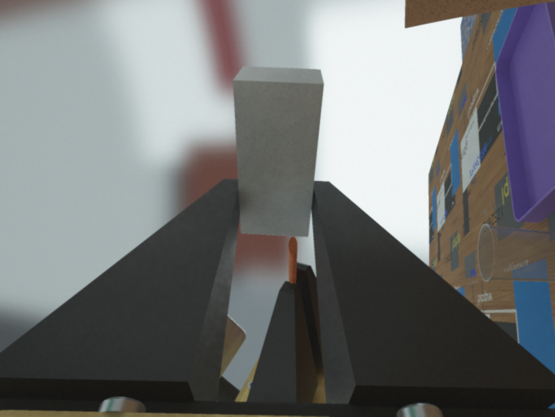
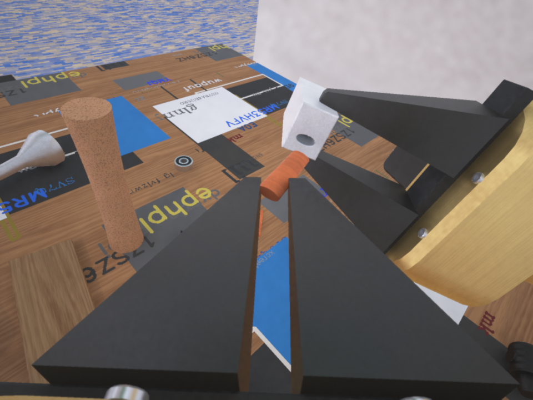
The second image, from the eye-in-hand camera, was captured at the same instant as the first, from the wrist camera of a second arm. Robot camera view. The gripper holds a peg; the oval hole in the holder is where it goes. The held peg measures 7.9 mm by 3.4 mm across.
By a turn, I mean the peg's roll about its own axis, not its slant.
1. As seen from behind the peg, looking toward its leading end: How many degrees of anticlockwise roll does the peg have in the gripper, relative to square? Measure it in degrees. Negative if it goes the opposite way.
-24
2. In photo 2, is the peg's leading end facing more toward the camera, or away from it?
Away
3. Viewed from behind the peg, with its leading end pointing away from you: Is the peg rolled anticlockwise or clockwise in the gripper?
Clockwise
